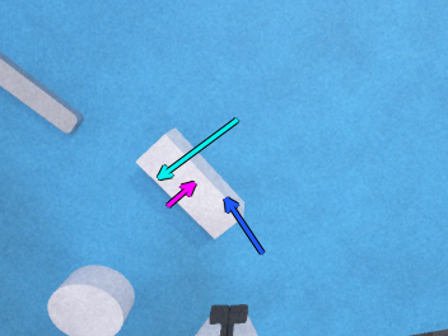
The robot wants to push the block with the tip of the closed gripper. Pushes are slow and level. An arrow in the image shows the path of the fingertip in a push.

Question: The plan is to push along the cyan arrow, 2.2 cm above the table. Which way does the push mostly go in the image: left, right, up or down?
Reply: left

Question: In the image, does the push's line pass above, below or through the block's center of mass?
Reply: Above it

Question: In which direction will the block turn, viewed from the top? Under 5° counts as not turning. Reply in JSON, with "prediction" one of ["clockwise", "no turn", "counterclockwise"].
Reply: {"prediction": "counterclockwise"}
